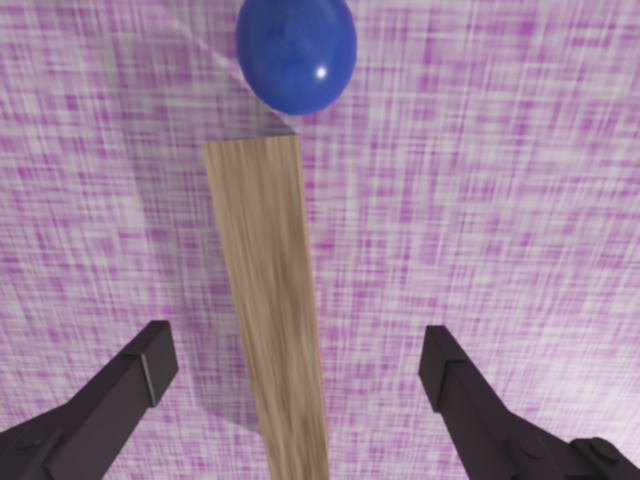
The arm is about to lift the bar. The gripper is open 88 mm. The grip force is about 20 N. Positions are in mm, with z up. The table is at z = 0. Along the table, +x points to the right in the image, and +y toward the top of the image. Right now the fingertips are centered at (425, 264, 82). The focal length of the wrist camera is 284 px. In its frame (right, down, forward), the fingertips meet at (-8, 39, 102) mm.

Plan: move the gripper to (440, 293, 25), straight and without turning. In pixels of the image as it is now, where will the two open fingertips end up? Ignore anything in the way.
(248, 222) and (421, 225)

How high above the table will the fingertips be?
25 mm

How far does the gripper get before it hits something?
About 60 mm

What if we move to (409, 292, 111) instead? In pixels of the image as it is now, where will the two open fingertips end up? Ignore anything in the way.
(22, 331) and (405, 337)

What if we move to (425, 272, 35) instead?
(218, 268) and (392, 271)
